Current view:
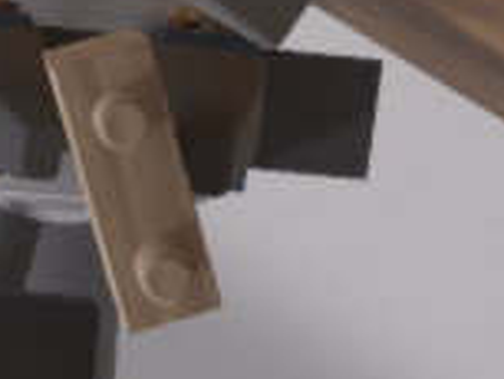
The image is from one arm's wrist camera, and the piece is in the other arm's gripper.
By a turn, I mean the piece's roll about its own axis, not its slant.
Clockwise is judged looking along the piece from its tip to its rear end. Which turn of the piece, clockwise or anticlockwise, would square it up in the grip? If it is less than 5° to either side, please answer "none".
clockwise
